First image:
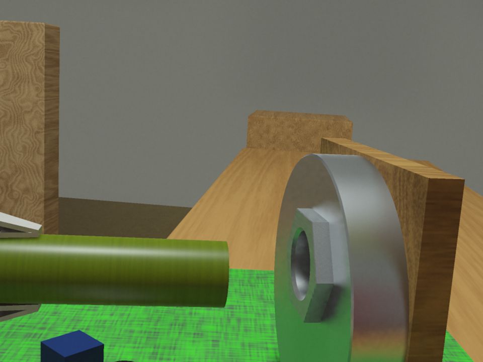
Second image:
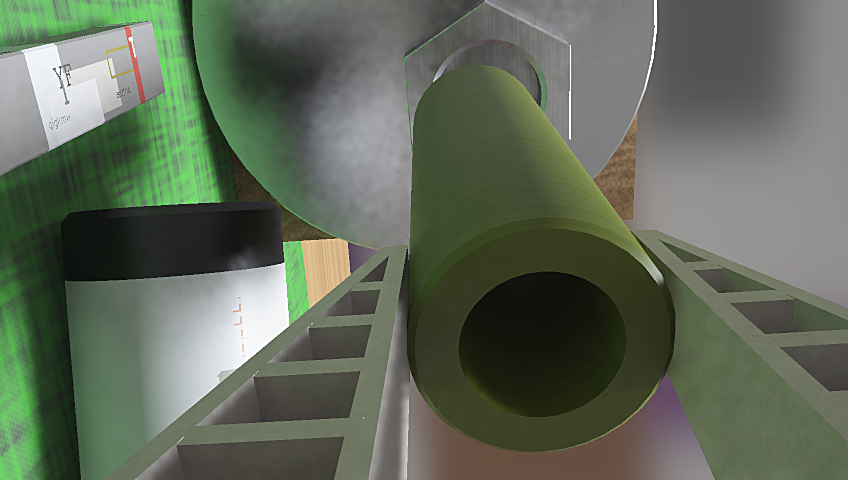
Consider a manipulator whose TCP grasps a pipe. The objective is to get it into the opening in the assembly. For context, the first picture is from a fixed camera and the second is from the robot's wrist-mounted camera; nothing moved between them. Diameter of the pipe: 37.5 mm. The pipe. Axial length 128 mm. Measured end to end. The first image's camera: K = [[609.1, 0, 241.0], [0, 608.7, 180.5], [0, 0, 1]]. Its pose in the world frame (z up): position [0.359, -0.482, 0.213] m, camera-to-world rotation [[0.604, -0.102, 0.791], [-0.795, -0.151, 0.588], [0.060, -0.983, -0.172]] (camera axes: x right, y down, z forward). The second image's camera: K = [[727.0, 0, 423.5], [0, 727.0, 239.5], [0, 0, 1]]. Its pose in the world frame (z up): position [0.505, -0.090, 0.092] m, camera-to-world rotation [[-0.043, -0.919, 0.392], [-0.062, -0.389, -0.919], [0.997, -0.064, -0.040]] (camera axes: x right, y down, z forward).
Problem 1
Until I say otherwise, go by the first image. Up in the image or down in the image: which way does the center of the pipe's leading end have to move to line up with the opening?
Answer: up
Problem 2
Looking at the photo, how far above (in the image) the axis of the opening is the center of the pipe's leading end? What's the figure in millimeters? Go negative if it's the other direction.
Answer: -6.1
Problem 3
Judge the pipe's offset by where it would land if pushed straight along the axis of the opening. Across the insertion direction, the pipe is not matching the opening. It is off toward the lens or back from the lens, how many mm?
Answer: Back from the lens, 3.9 mm.
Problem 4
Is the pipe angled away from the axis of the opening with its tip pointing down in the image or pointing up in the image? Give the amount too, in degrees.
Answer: down, 1°
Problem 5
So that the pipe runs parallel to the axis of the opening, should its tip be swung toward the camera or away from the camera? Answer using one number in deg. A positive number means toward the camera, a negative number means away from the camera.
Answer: -1
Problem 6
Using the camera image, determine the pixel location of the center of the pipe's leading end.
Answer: [224, 274]
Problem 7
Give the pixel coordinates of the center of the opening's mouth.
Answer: [299, 263]
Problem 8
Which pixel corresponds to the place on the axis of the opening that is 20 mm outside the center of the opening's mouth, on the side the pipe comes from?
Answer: [265, 263]
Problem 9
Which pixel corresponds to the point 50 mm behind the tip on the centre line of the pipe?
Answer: [135, 271]
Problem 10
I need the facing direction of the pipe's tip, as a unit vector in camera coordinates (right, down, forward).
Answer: [0.99, 0.05, 0.15]
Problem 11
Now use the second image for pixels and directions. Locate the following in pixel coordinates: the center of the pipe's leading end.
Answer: [475, 128]
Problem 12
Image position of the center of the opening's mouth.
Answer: [488, 99]
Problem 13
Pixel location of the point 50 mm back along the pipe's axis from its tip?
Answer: [490, 178]
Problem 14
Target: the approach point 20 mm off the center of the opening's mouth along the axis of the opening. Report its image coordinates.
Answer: [493, 113]
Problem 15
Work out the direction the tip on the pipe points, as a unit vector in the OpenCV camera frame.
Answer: [-0.01, -0.38, 0.93]
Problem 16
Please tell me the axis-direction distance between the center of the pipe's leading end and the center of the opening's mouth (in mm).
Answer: 43.2 mm
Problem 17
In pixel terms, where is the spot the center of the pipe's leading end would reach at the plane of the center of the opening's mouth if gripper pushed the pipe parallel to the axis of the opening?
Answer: [468, 96]
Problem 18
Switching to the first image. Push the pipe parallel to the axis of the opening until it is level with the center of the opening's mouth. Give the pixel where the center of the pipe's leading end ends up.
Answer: [298, 274]
